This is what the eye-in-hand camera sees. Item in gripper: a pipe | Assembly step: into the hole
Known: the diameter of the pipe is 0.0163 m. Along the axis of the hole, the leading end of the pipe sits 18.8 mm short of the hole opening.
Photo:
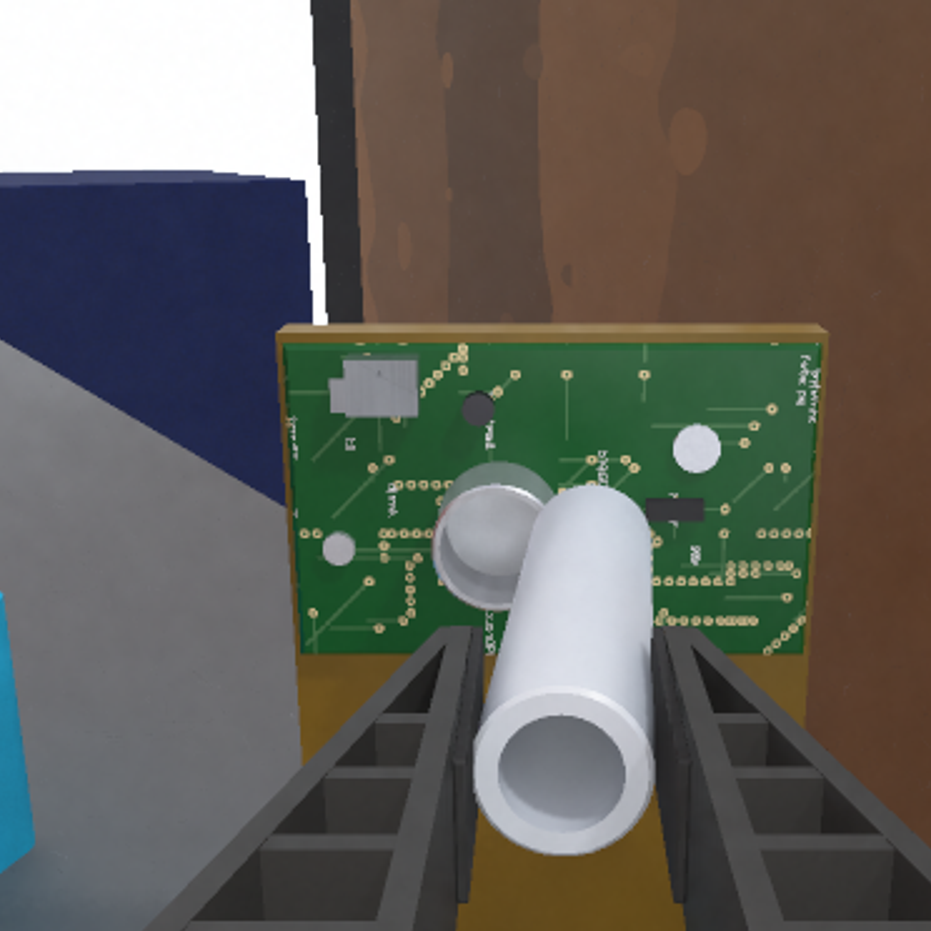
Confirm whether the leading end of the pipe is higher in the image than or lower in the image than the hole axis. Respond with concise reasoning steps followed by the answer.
Tip at (591, 543), hole at (496, 549)
Gap along the axis ≈ 18.8 mm
Pushed straight in, it lands at (588, 510)
Its miss has a component of 39.6 px up in the image
Scale that way ≈ 6.6 px/mm
Offset = 39.6 / 6.6 = 6.0 mm
Answer: higher
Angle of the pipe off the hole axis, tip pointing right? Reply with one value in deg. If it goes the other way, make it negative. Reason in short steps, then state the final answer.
Tip at (591, 543)
50 mm back along its center line: (575, 667)
If it were straight, that would be at (603, 669)
The difference has a component of 27.7 px left
At about 9.56 px/mm, that's 27.7 / 9.56 = 2.9 mm
Its rear end leans asin(2.9 / 50) = 3° that way, so its tip points right
Answer: 3
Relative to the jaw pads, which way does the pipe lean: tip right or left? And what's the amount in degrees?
3° right
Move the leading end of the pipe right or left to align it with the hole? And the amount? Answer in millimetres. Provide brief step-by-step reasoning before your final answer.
Tip at (591, 543), hole at (496, 549)
Gap along the axis ≈ 18.8 mm
Pushed straight in, it lands at (588, 510)
Its miss has a component of 91.4 px right
Scale that way ≈ 6.79 px/mm
Offset = 91.4 / 6.79 = 13.5 mm
Answer: 13.5 mm left
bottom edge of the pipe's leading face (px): (590, 601)
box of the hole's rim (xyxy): [440, 494, 553, 603]
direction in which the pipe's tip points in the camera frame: [0.06, -0.35, 0.94]
